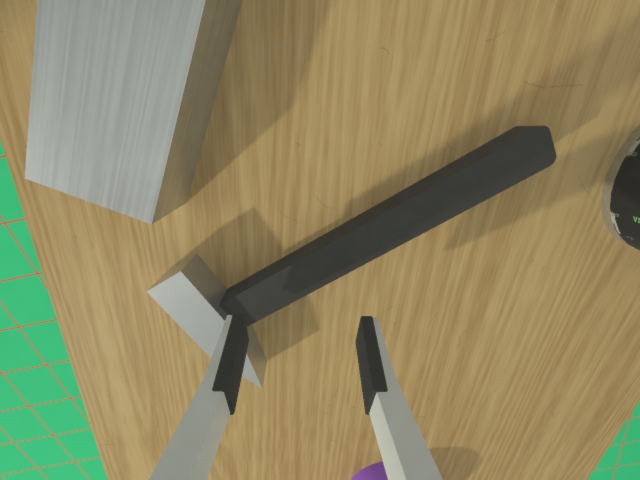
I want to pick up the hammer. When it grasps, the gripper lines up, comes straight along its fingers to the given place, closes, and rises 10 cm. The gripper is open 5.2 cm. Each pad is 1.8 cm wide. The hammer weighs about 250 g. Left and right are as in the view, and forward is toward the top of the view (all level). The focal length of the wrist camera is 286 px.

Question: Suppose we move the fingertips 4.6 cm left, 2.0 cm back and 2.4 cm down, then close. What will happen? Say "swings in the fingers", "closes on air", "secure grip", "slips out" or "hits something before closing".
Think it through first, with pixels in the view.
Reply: Open fingertips: (177, 330) and (270, 331)
Their height above the table: 0.9 cm
Way in: clear.
The fingers overlap it by 1.5 cm from their tips.
Width at the pads: 3.2 cm
Once gripped, the pads press on it about 5° from head-on.
Weight: about 250 g
Center of mass: (231, 307)
The pads can hold that.
Answer: secure grip

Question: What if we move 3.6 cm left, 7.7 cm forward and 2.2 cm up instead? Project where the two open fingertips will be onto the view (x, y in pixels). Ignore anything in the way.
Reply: (85, 164) and (263, 171)

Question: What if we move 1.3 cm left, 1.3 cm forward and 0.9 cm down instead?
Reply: (221, 293) and (330, 296)
